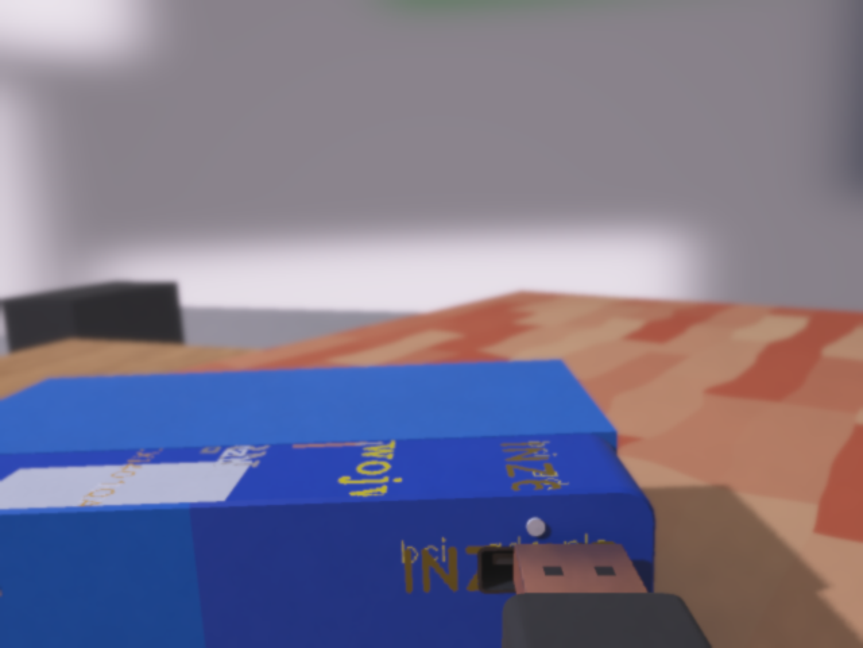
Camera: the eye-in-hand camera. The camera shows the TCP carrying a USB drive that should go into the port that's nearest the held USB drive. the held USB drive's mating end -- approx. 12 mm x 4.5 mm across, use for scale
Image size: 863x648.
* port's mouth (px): [535, 568]
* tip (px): [567, 561]
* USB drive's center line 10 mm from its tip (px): [587, 616]
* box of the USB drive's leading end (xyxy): [513, 542, 622, 579]
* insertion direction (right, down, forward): [0.00, -0.19, 0.98]
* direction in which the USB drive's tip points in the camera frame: [0.00, -0.19, 0.98]
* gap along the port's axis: 1.5 mm
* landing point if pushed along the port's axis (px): [564, 554]

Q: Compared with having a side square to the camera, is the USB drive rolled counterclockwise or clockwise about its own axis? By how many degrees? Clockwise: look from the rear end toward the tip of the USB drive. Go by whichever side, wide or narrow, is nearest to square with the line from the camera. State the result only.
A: clockwise, 20.0°

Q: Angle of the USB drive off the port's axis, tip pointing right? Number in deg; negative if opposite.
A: 0.0

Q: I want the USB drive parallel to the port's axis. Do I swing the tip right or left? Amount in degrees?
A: 0.0°

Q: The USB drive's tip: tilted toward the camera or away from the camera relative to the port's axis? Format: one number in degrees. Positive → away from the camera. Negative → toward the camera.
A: 0.0

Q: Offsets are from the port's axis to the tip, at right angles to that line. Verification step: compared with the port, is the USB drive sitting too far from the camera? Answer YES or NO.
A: NO

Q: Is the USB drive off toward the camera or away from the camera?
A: toward the camera

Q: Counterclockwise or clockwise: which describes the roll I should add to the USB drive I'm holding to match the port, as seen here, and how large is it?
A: Counterclockwise, 2.2°.

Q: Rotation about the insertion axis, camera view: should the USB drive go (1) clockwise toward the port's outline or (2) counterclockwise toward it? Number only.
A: 2
